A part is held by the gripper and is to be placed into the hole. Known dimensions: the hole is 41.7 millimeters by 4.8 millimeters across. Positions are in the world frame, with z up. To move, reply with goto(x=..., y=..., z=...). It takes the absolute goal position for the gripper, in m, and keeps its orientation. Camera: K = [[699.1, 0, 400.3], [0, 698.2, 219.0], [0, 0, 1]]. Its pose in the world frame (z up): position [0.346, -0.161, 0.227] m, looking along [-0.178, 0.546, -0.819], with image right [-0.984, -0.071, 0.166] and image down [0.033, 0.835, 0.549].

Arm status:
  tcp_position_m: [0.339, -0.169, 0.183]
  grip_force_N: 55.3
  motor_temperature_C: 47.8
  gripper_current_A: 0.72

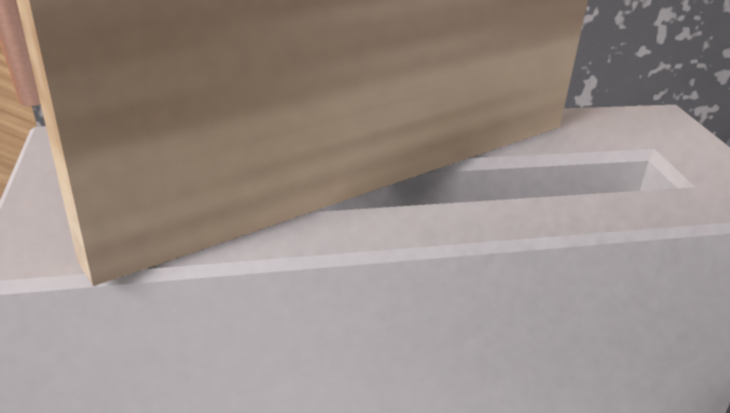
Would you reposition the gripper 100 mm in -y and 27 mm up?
goto(x=0.339, y=-0.269, z=0.210)
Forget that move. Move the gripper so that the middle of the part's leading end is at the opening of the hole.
goto(x=0.335, y=-0.169, z=0.183)
